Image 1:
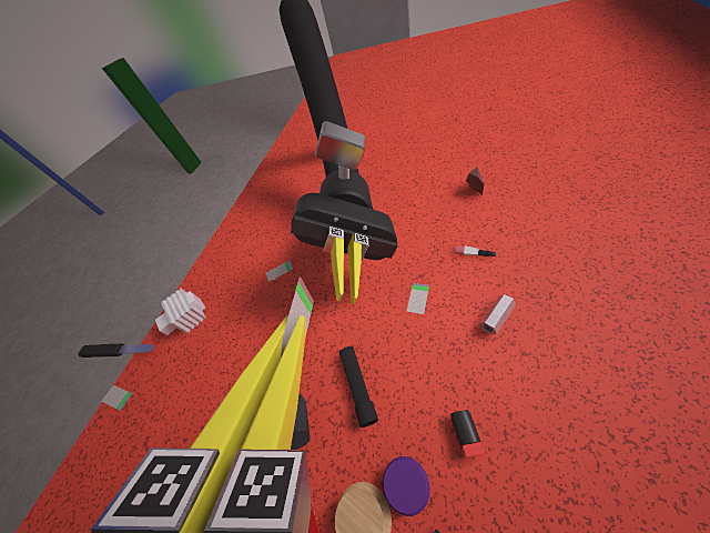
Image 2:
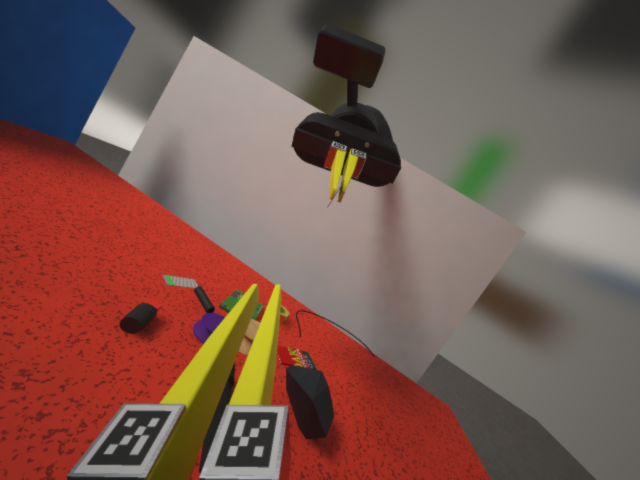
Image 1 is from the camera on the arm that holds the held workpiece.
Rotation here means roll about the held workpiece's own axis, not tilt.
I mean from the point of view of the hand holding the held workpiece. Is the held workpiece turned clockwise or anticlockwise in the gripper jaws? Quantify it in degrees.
Anticlockwise, 13°
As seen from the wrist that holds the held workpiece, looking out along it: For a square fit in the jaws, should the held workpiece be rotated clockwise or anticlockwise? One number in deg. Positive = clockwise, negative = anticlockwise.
+13
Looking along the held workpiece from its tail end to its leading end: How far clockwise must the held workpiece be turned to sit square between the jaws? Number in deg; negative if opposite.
+13
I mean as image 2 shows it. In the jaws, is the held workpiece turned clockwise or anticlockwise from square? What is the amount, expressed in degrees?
Clockwise, 13°
